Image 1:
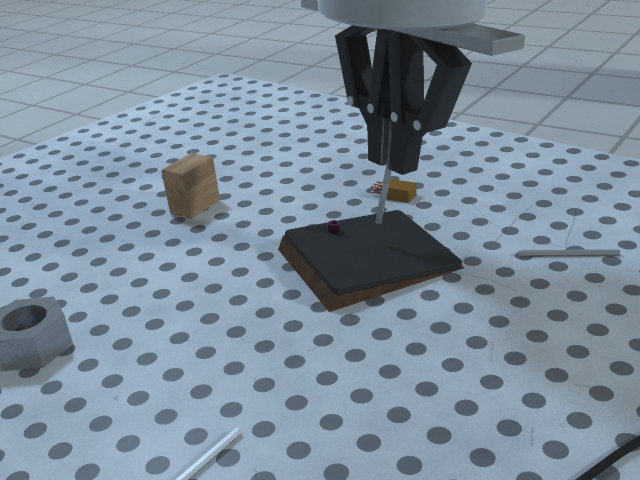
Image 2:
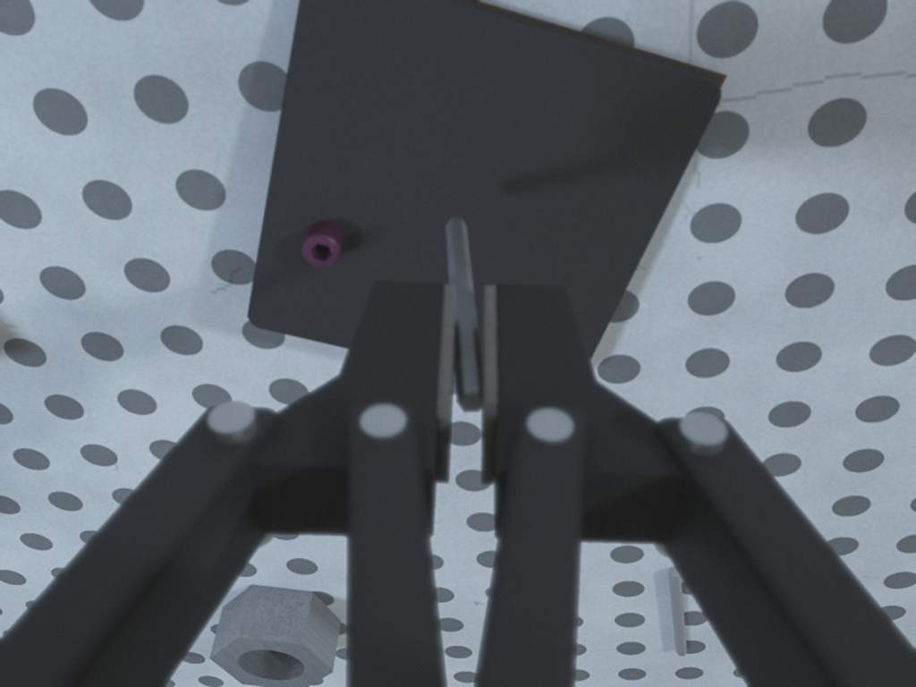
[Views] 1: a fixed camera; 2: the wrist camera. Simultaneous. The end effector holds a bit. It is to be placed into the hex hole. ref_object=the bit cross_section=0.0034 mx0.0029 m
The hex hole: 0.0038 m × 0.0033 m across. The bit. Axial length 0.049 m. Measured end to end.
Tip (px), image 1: (378,223)
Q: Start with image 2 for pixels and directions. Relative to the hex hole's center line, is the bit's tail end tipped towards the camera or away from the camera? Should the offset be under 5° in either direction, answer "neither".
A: Towards
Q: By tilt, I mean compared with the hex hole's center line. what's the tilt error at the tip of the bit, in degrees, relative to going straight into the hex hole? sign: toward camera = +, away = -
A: -7°
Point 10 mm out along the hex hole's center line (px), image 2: (312,285)
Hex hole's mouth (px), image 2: (321,252)
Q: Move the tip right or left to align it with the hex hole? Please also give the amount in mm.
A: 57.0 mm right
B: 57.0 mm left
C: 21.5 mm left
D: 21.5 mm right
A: C
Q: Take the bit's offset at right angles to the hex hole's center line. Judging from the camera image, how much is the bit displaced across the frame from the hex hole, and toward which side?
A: 21.5 mm toward the right
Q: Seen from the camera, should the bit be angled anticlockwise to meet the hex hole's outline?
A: No
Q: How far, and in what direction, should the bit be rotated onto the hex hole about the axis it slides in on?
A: 15 degrees clockwise
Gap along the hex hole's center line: 5.9 mm
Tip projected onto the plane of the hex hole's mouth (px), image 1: (377,233)
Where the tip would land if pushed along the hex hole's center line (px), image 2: (457,207)
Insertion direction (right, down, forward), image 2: [0.02, -0.63, 0.78]
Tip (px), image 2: (456,225)
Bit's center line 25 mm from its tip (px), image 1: (386,178)
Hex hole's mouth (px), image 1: (334,222)
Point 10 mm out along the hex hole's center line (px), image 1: (334,205)
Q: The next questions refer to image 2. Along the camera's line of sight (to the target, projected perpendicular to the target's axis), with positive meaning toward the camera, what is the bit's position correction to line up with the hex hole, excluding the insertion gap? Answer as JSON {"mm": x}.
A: {"mm": -13.7}
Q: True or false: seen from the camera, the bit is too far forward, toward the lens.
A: True
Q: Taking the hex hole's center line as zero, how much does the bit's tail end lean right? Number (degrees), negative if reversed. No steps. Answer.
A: 2
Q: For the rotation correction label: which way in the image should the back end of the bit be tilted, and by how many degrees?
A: Left, 2°
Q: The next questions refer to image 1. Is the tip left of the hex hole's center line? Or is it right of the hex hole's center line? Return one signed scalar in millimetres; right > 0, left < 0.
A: 23.0
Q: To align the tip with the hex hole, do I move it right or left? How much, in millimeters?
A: Left, 23.0 mm
